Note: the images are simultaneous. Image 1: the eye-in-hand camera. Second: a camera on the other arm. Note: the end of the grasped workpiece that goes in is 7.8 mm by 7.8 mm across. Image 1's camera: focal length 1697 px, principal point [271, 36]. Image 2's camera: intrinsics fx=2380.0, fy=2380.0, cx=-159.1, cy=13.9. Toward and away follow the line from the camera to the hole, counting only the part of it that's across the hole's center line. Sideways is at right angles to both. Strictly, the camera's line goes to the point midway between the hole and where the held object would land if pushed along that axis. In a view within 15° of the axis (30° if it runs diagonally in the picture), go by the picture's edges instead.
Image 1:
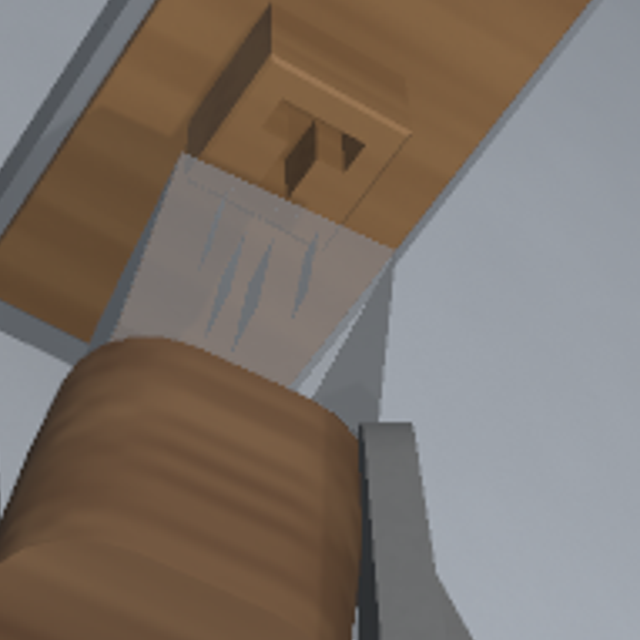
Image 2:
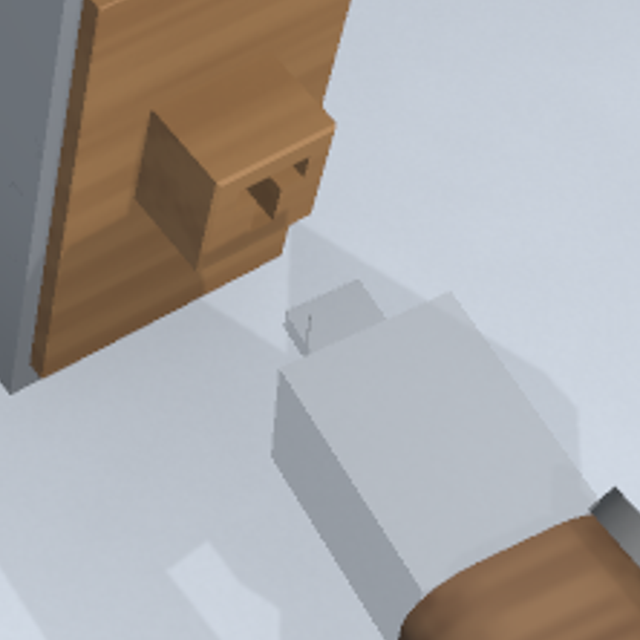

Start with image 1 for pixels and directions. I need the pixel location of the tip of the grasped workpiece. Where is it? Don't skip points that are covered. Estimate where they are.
[254, 243]

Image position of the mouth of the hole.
[297, 158]

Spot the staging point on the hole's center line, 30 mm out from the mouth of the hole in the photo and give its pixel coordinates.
[303, 375]

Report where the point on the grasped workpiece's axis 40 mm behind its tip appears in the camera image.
[167, 583]

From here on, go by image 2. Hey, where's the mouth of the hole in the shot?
[267, 200]

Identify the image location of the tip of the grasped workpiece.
[318, 315]

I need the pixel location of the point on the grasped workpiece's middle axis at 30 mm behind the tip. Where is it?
[498, 585]

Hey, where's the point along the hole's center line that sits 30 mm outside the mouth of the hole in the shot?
[475, 435]

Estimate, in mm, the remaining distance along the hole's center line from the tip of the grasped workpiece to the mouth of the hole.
11.7 mm

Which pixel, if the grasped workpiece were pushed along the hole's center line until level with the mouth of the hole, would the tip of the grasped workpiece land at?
[243, 228]

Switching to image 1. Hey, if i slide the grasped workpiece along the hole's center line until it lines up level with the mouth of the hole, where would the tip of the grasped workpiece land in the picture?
[255, 168]

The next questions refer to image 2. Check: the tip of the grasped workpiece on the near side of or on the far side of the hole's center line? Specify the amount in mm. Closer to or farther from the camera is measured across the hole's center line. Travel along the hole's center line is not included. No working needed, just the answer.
far side, 1.1 mm

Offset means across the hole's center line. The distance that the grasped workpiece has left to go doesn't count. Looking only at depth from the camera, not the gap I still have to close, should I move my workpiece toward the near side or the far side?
Toward the near side.

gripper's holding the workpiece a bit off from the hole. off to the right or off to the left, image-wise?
to the left

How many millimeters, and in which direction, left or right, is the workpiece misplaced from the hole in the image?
3.5 mm, left

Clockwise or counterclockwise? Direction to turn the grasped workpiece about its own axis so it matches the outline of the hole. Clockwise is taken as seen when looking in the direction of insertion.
clockwise

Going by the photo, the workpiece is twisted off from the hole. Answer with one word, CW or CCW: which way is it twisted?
CCW

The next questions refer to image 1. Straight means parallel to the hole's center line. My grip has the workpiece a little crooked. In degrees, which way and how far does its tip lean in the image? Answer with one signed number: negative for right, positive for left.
-7°
